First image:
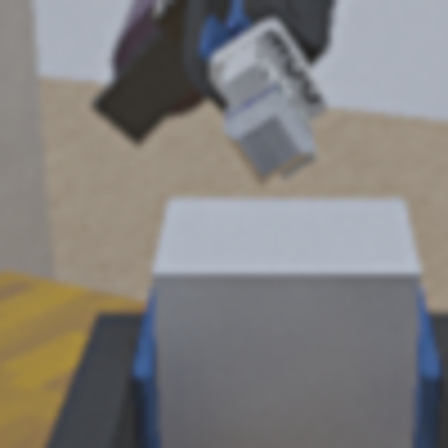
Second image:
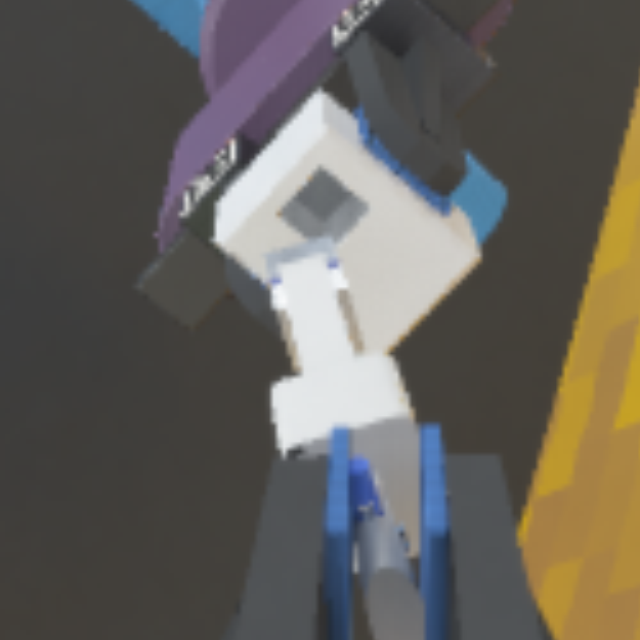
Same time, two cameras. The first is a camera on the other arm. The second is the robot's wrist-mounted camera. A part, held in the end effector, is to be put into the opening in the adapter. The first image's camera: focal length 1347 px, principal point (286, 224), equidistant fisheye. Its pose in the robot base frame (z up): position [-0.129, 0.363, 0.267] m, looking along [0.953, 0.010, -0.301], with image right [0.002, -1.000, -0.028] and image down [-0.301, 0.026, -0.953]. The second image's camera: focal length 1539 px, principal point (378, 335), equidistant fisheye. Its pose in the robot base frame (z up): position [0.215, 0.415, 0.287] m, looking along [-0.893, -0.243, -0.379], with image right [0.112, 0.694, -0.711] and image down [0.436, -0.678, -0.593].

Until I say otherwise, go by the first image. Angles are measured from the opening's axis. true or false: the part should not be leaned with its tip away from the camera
false
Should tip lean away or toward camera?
away
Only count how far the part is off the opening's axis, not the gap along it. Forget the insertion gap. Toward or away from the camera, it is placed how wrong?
Too much toward the camera
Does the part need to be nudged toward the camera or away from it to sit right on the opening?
Away from it
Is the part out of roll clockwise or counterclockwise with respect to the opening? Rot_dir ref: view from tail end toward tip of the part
Clockwise
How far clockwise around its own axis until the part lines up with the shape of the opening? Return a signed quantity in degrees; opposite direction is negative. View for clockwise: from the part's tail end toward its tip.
-33
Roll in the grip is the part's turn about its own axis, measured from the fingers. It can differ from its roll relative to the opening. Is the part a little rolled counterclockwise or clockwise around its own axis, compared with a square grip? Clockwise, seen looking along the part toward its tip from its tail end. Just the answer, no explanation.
Counterclockwise
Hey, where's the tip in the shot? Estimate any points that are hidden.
(269, 145)
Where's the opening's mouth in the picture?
(265, 275)
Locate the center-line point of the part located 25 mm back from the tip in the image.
(268, 109)
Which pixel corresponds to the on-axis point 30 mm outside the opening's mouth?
(269, 180)
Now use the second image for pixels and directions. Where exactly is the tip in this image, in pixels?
(304, 266)
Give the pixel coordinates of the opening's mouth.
(324, 211)
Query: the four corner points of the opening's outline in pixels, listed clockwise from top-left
(321, 166), (371, 208), (326, 256), (276, 214)
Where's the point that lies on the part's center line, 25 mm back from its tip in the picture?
(328, 357)
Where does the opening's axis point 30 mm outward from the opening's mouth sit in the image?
(330, 287)
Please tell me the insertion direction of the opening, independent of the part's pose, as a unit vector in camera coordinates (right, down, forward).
[-0.06, -0.39, 0.92]
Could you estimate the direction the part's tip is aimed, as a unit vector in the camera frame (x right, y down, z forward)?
[-0.15, -0.44, 0.88]
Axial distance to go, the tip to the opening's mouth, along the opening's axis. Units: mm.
30.3 mm
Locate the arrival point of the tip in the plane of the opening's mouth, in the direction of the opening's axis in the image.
(300, 192)
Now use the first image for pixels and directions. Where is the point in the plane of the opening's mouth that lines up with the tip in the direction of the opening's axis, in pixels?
(266, 235)
